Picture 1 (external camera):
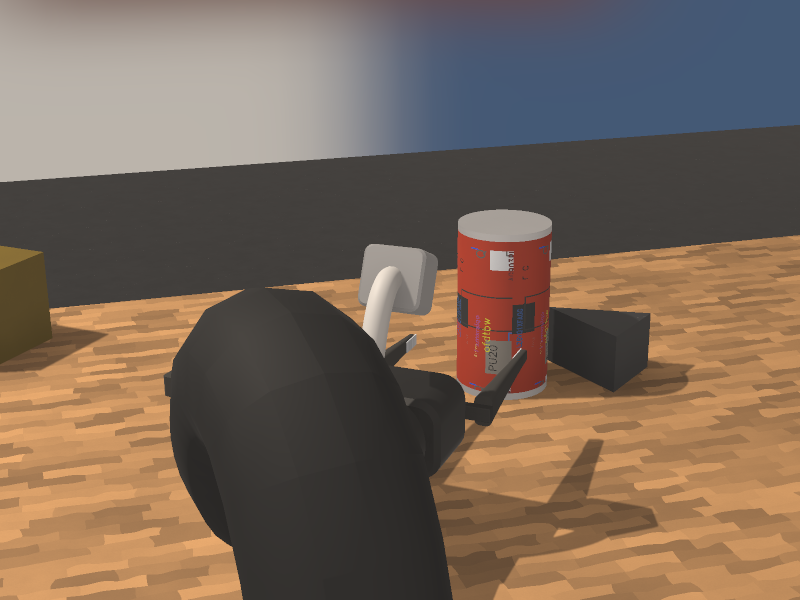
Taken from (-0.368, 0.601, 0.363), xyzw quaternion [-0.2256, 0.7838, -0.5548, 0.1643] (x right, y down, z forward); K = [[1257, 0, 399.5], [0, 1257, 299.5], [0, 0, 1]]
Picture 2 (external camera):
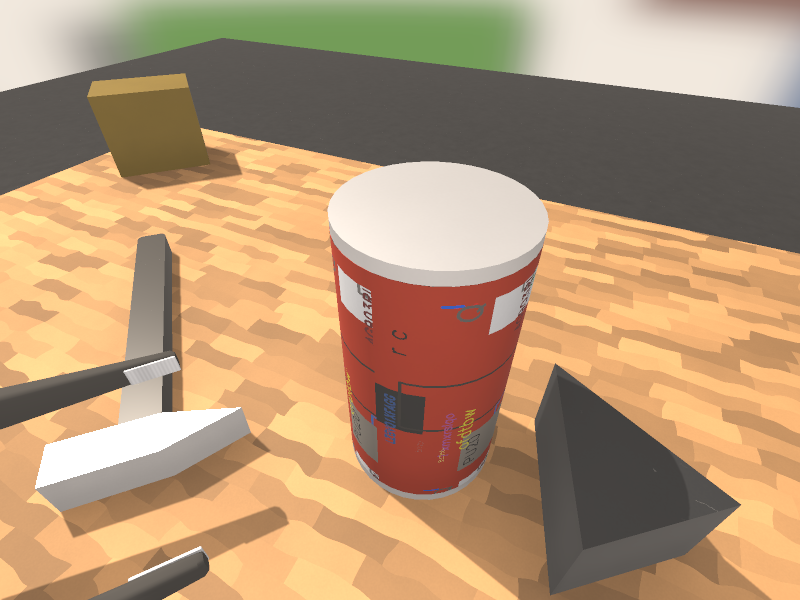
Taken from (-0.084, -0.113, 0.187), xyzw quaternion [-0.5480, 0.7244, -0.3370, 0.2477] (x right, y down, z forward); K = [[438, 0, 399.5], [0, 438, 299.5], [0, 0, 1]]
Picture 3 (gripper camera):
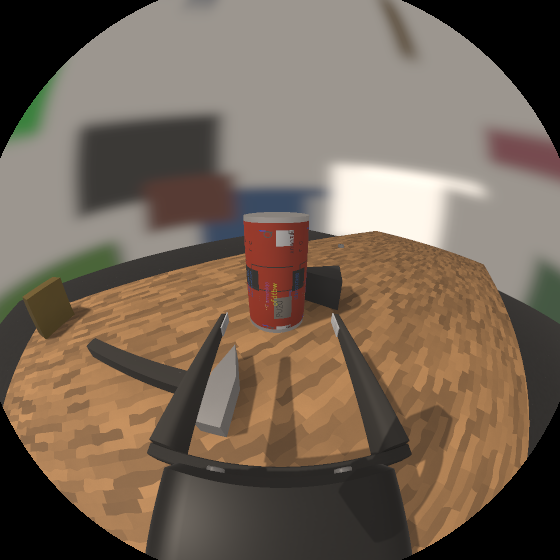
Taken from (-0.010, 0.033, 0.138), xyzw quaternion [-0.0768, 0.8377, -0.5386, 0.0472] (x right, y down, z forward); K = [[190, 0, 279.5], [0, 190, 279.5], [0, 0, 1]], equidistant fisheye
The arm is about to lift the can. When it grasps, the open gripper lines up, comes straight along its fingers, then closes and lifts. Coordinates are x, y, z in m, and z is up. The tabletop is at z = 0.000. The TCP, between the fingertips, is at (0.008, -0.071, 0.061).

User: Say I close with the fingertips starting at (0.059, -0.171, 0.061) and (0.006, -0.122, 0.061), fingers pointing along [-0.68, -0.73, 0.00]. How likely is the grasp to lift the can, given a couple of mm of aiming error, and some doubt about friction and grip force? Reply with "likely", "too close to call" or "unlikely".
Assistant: too close to call
